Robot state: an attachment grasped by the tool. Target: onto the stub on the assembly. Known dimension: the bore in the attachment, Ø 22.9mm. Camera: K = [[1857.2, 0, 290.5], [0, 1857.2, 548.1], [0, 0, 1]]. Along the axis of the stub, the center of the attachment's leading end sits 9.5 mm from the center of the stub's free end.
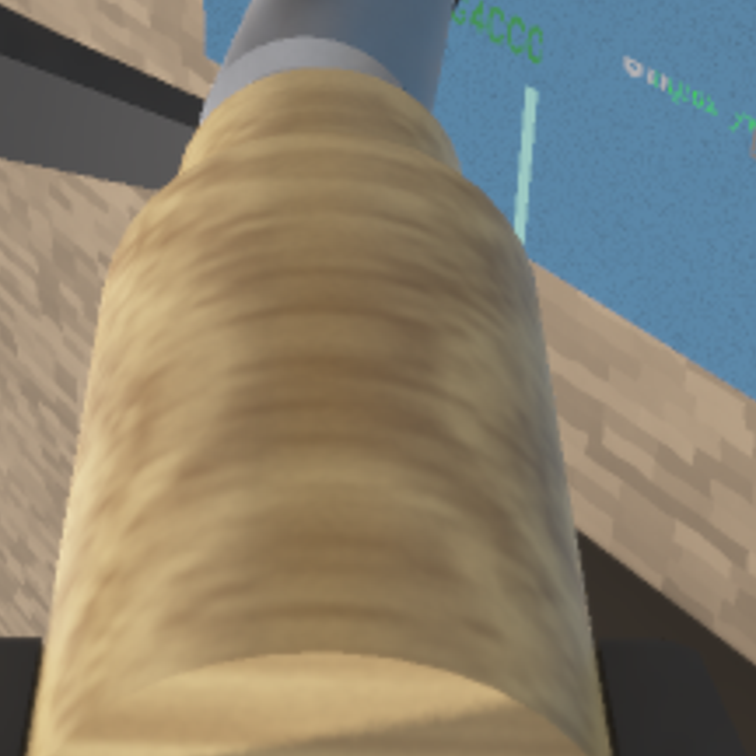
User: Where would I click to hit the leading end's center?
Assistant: (320, 198)

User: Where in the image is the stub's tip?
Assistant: (307, 156)

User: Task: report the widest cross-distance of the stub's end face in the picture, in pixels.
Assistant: 187

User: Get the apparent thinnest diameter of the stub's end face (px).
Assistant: 172

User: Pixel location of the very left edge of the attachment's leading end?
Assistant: (180, 165)

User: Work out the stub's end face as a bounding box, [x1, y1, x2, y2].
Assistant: [216, 66, 400, 241]

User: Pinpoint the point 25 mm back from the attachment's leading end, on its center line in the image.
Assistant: (319, 357)

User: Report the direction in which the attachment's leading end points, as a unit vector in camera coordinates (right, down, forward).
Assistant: [0.01, -0.65, 0.76]

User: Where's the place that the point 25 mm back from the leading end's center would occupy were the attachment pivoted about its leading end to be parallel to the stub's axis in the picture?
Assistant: (281, 331)

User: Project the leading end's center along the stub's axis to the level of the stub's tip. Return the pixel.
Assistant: (332, 156)

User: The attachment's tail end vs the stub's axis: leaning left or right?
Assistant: Right

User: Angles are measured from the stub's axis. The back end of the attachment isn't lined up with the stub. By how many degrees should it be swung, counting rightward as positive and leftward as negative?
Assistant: -8°

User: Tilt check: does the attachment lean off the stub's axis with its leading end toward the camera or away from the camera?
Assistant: Toward

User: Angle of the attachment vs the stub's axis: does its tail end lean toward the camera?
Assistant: No

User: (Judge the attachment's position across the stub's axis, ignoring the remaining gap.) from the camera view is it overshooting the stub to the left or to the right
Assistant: to the right

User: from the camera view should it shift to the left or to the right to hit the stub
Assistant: to the left

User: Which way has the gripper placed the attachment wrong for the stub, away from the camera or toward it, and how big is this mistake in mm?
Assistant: Toward the camera, 0.8 mm.

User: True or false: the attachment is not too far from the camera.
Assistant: True

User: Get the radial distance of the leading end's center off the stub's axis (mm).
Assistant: 2.4
